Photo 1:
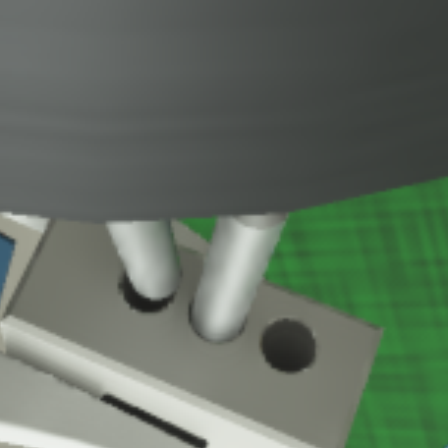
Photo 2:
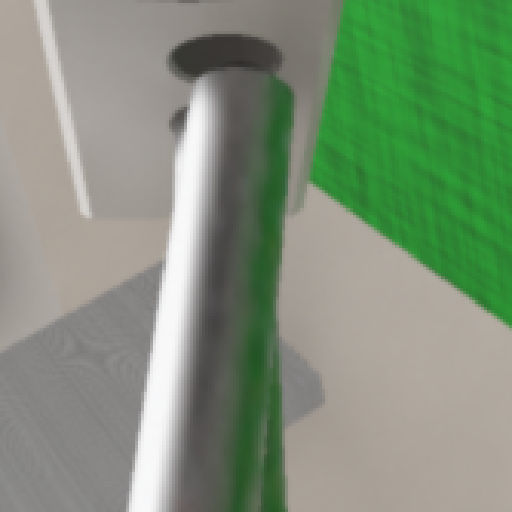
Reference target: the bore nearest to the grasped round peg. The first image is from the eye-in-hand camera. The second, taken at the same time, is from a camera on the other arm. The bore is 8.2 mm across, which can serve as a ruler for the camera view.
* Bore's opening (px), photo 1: (148, 285)
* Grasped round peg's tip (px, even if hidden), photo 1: (156, 275)
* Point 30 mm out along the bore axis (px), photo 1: (159, 211)
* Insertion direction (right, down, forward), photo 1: [-0.02, 0.45, 0.89]
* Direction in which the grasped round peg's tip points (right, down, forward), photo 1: [0.12, 0.36, 0.93]
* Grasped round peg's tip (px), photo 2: (245, 80)
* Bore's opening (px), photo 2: (224, 61)
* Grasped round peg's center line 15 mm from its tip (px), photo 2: (223, 266)
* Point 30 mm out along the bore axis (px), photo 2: (236, 490)
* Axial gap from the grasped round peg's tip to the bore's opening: 1.3 mm
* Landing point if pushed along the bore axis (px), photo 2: (245, 65)
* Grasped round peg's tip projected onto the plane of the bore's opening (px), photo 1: (156, 278)
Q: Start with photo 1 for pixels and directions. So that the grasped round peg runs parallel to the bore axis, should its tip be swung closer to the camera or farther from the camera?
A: Closer
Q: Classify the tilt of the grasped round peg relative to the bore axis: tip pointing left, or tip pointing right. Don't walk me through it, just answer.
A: Right
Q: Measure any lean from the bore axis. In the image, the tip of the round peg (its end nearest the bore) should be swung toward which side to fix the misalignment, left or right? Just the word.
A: left
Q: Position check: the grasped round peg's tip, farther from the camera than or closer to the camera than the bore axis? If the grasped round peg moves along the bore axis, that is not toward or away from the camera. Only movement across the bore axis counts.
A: Farther
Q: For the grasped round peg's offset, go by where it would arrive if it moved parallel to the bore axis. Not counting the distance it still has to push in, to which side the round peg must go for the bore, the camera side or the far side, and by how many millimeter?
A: To the camera side, 1.4 mm.
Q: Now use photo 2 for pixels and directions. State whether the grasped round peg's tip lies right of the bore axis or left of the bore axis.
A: Right
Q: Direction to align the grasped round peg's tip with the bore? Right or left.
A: Left
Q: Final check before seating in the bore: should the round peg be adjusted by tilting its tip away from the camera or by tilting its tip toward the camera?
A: It should be adjusted by tilting its tip 5° toward the camera.
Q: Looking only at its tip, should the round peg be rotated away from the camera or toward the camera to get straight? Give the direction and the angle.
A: Toward the camera, 5°
